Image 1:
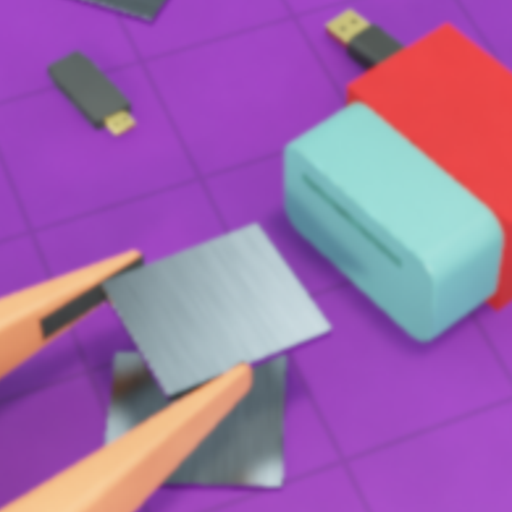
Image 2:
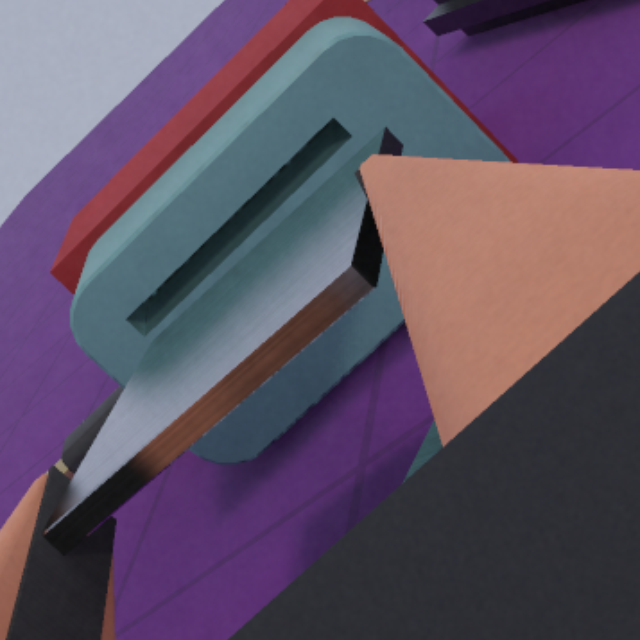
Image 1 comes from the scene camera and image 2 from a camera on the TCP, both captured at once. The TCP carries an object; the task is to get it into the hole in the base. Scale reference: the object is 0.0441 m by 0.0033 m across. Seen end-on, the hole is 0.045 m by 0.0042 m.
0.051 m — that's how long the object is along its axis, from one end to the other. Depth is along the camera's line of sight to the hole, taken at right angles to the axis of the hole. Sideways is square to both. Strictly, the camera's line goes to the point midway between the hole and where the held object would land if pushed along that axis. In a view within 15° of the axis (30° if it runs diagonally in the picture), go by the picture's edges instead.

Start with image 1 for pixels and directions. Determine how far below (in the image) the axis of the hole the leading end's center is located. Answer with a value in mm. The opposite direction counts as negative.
+4.9
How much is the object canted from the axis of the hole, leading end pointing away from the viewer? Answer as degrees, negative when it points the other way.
-2
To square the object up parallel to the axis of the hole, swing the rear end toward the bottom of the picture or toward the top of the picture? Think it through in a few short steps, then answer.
Leading end at [293, 278]
50 mm back along its center line: [137, 339]
If it were straight, that would be at [155, 371]
The difference has a component of 36.9 px toward the top of the picture
At about 3.59 px/mm, that's 36.9 / 3.59 = 10.3 mm
Its rear end leans asin(10.3 / 50) = 12° that way, so its leading end points toward the bottom of the picture
=> Down
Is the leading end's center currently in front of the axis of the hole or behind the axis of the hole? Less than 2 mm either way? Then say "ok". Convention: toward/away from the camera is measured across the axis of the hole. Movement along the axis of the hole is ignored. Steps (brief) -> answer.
Image 1: leading end at [293, 278], hole at [350, 219]
Image 2: leading end at [272, 246], hole at [237, 229]
Let g be the gap along the axis, d the offset away from image 1's camera, and s the offset downward in image 1
s ≈ 4.9 mm
In image 1 it looks 23.4 mm out along the axis: 0.9 g + 0.43 d = 23.4
In image 2 it looks 2.8 mm out along the axis: 0.24 g + 0.96 d - 0.15 s = 2.8
Solving: g = 27.5 mm, d = -3.2 mm
=> In front
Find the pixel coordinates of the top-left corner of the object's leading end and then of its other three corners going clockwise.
[257, 223], [331, 328], [330, 335], [256, 230]
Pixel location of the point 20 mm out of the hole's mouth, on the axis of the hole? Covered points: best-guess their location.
[299, 253]
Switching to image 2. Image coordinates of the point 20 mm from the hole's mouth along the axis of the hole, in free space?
[240, 263]
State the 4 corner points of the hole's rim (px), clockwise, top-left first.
[125, 319], [333, 116], [352, 135], [144, 337]
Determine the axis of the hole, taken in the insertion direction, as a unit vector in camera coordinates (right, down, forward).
[0.01, -0.24, 0.97]
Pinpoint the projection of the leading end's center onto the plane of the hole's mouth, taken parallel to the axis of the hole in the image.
[262, 201]
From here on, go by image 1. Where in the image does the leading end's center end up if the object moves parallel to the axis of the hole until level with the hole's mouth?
[363, 230]
